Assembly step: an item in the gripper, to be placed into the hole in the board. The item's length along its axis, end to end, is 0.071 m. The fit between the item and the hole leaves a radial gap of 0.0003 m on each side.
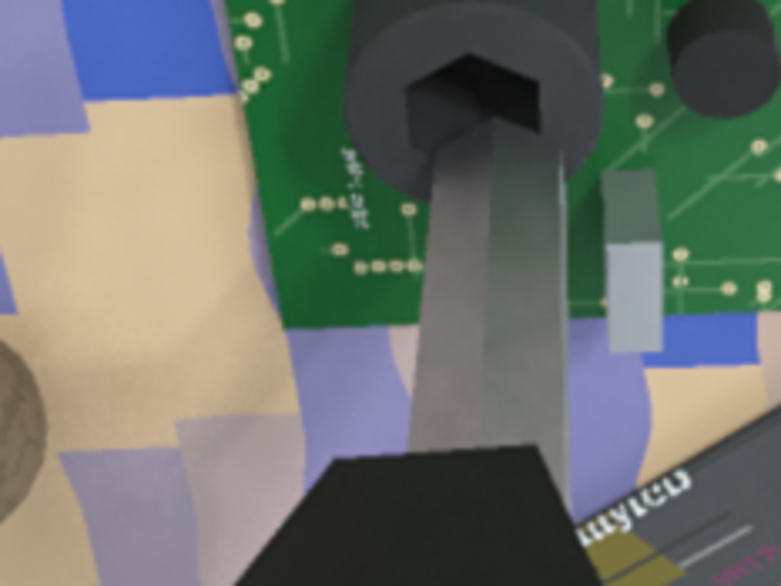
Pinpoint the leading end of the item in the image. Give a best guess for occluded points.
(501, 172)

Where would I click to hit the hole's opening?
(473, 115)

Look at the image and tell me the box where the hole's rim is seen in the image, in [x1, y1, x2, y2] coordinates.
[404, 55, 541, 171]

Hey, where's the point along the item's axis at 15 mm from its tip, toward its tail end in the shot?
(496, 308)

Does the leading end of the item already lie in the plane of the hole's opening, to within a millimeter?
yes

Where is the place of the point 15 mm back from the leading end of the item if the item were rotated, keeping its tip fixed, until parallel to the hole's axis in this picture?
(502, 328)

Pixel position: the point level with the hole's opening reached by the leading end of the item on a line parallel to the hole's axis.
(501, 166)

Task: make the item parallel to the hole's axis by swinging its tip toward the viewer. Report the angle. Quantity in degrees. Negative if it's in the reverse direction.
6

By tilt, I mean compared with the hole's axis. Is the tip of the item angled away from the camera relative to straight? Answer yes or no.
yes

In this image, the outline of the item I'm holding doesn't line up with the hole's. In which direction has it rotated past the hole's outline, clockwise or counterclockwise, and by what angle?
Counterclockwise, 3°.

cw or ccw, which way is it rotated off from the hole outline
ccw

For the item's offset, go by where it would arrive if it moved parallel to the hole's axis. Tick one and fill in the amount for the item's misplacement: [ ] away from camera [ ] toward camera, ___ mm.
Away from camera, 4.3 mm
